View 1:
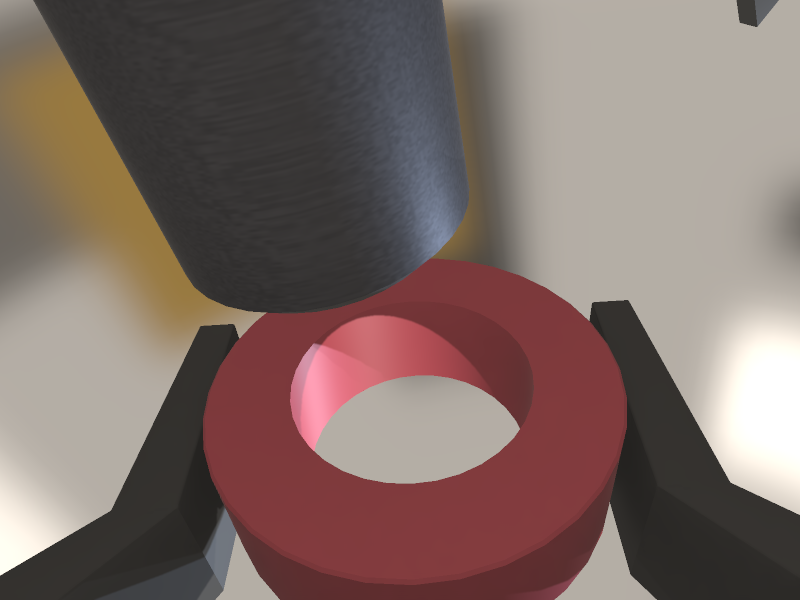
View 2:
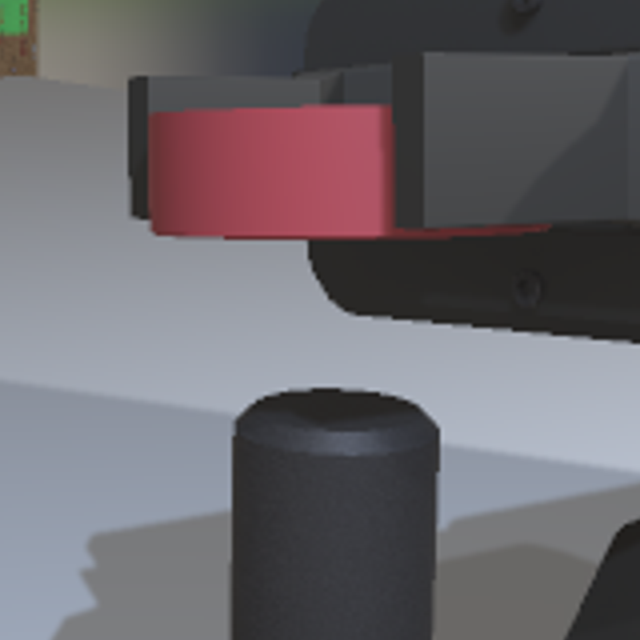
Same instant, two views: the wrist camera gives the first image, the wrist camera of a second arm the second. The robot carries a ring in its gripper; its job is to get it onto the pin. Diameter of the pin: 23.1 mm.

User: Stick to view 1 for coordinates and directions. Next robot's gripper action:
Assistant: Tilt the ring's rear end 7 degrees to the right, pivoting on its leading end. Move the ring 3.0 mm to the left. Then push it straight on.
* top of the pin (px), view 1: (330, 231)
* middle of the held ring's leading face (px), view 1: (410, 379)
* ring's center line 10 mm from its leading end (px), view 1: (417, 439)
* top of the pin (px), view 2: (336, 409)
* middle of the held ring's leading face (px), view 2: (348, 230)
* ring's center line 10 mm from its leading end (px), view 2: (347, 137)
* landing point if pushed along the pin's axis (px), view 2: (343, 416)
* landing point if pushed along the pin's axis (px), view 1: (364, 216)

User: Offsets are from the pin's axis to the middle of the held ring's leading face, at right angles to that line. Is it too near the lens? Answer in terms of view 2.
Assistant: Yes

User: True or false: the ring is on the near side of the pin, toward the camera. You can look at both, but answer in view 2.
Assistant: True

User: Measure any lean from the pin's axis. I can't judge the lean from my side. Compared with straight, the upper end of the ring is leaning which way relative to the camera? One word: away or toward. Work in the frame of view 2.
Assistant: away

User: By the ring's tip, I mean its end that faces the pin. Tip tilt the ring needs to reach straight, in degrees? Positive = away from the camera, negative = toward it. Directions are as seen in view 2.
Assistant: +6°

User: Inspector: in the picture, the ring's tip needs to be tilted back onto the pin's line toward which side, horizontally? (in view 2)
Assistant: Left
